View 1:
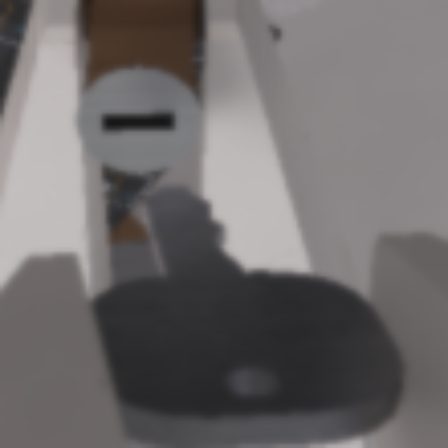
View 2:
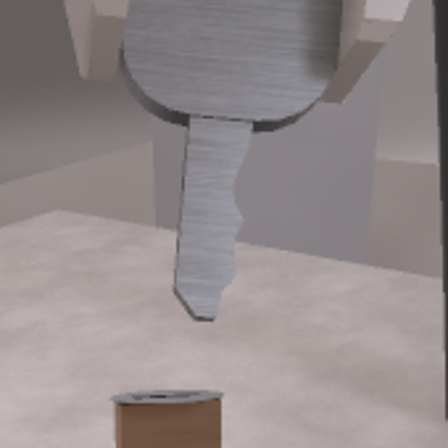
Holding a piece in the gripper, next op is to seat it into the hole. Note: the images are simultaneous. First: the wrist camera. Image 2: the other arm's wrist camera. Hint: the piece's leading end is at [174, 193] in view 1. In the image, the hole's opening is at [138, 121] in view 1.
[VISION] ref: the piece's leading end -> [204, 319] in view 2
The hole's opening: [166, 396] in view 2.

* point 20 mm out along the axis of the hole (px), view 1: [132, 242]
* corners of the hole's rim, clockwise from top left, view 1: [101, 113], [175, 112], [175, 130], [102, 131]
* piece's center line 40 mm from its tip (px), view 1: [248, 390]
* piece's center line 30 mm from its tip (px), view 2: [227, 52]
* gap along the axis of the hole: 9 mm
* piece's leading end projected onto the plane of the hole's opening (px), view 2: [204, 397]
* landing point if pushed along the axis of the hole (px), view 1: [175, 144]

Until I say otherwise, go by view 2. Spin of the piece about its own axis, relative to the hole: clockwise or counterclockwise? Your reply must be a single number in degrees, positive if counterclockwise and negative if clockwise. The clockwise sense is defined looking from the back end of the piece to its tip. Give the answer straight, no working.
-1.4

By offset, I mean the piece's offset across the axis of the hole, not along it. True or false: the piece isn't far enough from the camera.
True

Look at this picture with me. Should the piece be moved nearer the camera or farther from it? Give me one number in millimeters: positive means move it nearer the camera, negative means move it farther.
-2 mm

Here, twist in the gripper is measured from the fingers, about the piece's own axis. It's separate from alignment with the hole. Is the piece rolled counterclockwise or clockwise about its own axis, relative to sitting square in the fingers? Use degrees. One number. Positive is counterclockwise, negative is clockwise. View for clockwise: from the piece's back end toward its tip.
0.0

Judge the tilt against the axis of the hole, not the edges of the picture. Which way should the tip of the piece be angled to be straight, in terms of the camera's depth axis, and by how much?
Away from the camera, 16.7°

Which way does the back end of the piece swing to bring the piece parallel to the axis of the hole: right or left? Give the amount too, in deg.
left, 5.2°

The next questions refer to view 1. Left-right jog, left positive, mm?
4 mm

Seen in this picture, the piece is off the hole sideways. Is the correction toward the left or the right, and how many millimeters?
Toward the left, 4 mm
